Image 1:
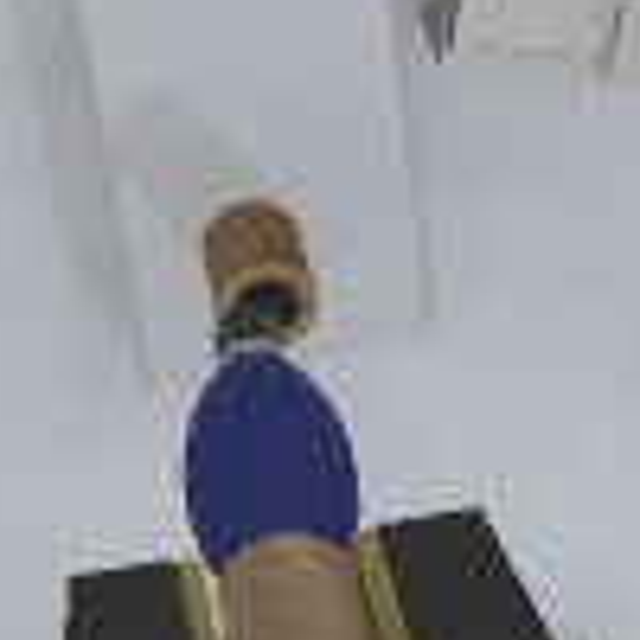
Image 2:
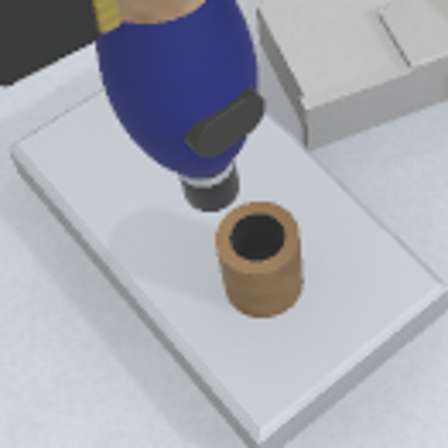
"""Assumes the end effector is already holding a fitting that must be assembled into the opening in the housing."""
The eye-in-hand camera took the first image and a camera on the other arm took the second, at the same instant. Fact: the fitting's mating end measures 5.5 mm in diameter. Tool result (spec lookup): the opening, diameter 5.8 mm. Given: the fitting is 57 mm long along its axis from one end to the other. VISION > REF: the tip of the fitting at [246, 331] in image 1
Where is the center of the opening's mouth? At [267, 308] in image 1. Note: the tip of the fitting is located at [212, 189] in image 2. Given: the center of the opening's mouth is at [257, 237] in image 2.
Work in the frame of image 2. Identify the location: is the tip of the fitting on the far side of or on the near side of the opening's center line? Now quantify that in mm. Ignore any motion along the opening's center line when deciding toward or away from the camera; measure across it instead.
far side, 1.9 mm
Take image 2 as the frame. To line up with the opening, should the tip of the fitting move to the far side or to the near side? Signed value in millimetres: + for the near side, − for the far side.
1.9
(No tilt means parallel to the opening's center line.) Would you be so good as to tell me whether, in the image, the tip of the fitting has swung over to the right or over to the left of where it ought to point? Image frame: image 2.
It has swung 2° over to the right.
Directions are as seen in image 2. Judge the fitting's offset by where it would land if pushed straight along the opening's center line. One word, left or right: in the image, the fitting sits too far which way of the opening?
left
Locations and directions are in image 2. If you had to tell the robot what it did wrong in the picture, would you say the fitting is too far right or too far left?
I'd say it's too far left.
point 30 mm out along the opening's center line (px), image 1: [321, 530]
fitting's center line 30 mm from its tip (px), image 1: [284, 568]
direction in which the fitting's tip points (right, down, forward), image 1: [0.00, -0.55, 0.83]
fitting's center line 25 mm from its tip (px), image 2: [170, 32]
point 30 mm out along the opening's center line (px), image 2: [231, 56]
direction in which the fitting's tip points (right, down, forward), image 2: [0.00, 0.58, 0.82]
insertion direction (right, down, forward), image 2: [-0.03, 0.60, 0.80]
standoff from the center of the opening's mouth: 7.6 mm
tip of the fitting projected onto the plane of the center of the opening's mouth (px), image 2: [220, 228]
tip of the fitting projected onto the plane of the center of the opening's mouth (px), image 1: [234, 279]
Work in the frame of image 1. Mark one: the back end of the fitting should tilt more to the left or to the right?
right
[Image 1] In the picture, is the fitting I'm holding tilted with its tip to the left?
No
